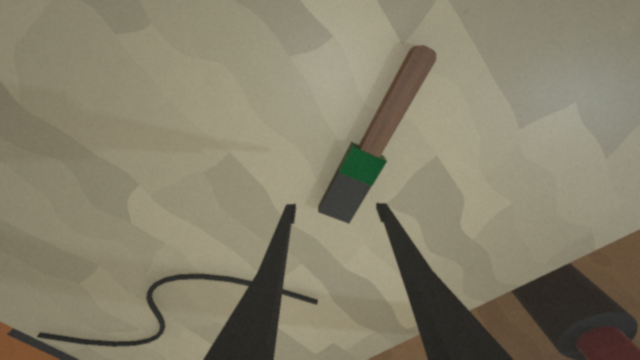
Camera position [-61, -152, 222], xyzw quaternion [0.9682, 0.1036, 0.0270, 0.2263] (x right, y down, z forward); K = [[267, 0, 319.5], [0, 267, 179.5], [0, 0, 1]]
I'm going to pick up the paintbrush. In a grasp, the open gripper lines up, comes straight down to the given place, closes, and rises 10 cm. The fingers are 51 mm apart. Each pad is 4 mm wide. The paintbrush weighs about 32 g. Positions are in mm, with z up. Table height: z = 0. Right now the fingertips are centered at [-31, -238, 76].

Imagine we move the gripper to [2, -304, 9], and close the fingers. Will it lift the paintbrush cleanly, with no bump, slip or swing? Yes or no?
No

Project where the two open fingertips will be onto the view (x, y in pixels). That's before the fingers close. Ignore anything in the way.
[322, 231] and [374, 230]

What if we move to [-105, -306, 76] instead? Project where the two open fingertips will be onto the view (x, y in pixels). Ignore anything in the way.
[178, 265] and [248, 265]

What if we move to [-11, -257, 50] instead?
[319, 212] and [386, 211]
